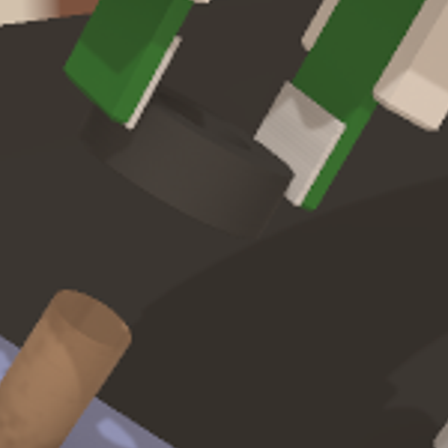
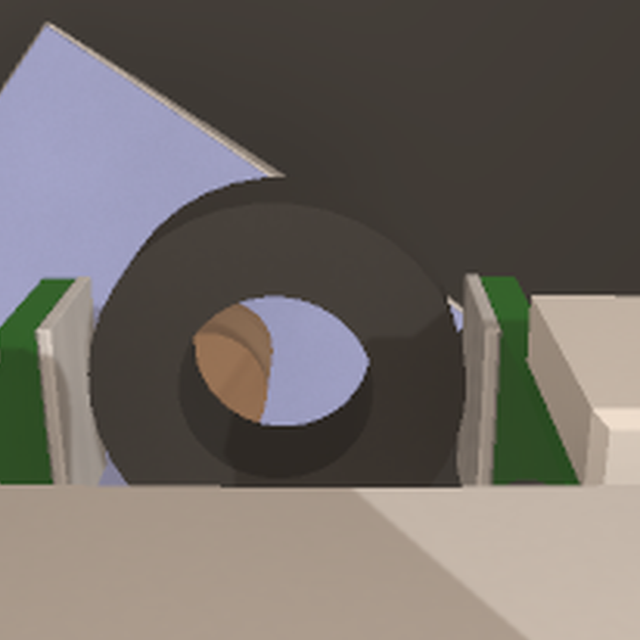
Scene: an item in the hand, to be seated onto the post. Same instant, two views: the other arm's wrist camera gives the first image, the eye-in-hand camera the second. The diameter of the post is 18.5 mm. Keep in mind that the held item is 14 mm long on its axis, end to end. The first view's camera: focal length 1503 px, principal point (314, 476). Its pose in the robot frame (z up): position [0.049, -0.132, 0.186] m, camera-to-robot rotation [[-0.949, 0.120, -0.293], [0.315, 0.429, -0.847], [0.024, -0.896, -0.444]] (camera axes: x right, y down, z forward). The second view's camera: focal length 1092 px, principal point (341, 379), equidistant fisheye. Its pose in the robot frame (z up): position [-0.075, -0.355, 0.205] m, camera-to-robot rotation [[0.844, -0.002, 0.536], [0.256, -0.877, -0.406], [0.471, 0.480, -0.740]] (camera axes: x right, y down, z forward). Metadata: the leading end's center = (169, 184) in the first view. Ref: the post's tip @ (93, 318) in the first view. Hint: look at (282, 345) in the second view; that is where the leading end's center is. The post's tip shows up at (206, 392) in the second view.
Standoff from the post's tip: 40.6 mm
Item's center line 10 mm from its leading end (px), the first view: (195, 138)
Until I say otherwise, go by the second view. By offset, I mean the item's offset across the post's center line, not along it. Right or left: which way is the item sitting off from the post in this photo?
right
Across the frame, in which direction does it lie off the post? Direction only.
right
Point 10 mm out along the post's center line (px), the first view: (116, 281)
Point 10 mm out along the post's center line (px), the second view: (200, 408)
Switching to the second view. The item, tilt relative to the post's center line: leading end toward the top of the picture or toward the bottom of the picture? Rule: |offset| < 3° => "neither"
Up
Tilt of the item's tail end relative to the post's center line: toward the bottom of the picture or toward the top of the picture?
Down
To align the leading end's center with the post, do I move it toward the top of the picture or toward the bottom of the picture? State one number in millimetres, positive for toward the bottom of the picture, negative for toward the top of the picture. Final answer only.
14.8
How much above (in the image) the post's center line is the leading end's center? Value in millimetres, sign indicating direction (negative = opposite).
14.8
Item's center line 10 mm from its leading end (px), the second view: (277, 378)
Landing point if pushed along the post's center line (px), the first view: (64, 347)
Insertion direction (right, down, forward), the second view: [-0.04, -0.21, 0.98]
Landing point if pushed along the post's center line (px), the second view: (286, 296)
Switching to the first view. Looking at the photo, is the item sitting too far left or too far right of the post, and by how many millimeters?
Too far left, 1.7 mm
